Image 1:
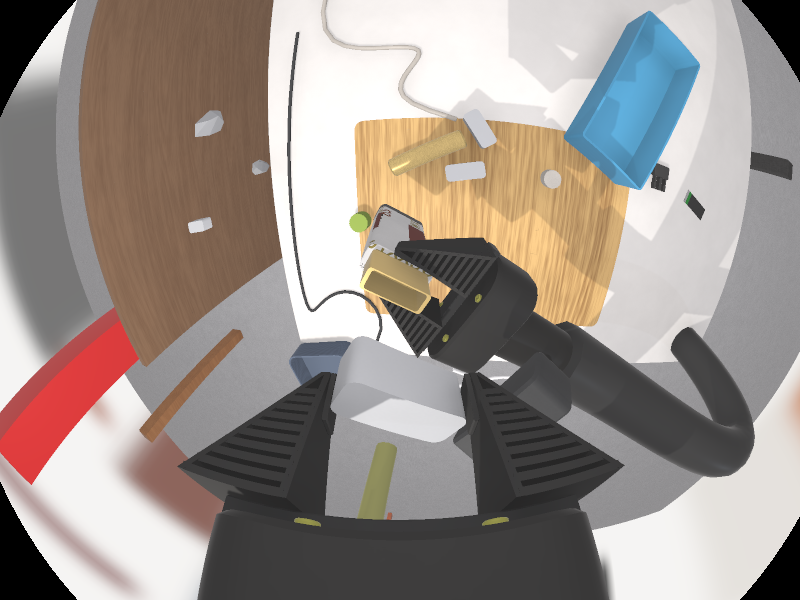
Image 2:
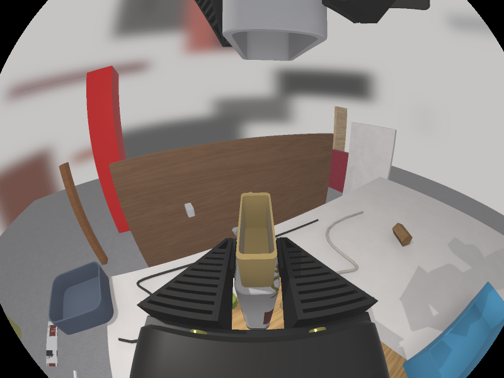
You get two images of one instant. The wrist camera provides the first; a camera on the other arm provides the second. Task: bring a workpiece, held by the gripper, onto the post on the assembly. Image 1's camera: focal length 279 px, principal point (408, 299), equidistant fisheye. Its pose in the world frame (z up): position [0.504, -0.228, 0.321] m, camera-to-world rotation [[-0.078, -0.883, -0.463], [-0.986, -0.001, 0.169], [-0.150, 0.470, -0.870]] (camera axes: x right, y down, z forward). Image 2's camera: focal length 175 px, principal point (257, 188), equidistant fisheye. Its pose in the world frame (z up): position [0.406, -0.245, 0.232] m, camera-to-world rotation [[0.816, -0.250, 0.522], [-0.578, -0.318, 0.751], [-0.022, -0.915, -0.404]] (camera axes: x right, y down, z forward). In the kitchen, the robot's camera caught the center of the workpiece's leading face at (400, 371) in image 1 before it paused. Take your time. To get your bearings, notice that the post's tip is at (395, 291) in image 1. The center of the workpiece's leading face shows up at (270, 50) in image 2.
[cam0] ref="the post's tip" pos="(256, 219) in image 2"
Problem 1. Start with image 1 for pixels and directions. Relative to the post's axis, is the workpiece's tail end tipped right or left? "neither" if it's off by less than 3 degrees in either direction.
neither
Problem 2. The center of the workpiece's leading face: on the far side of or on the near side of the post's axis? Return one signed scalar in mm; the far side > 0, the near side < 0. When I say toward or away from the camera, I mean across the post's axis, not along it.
-3.3
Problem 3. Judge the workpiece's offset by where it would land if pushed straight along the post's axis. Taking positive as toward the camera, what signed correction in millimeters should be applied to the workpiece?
-3.3 mm
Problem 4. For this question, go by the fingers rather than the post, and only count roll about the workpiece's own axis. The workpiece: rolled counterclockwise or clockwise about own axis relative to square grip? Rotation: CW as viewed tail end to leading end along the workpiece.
clockwise
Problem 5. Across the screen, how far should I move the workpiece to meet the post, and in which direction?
2.8 mm to the left
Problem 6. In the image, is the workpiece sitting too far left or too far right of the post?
Right
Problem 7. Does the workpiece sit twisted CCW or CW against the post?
It sits twisted 2° CW.
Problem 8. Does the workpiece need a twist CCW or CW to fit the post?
It needs a 2° twist CCW.
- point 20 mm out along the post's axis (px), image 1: (394, 313)
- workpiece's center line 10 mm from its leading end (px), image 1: (400, 393)
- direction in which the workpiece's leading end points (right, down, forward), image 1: [-0.02, -0.54, 0.84]
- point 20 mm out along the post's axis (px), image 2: (255, 177)
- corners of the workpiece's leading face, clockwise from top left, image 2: (217, 30), (334, 37), (291, 61), (243, 60)
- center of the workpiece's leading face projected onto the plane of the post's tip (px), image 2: (266, 221)
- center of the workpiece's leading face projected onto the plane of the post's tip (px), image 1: (401, 286)
